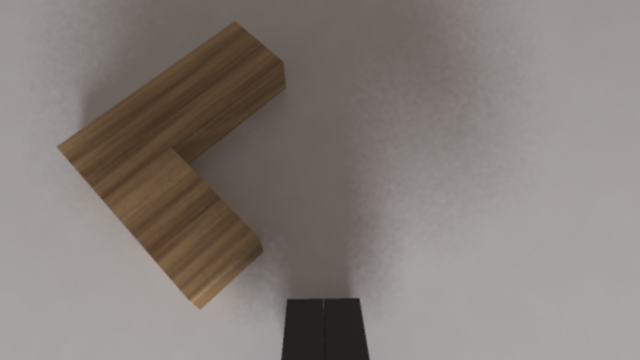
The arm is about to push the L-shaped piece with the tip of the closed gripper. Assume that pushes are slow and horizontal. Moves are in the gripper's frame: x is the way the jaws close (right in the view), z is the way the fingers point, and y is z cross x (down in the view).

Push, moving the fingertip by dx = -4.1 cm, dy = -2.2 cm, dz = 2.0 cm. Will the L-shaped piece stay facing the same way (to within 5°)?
No

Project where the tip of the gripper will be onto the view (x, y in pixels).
(182, 226)

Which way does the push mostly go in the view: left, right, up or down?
left

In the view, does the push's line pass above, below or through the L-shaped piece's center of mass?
Below it

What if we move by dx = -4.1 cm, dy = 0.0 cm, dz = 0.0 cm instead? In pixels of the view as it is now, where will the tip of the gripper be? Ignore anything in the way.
(170, 328)
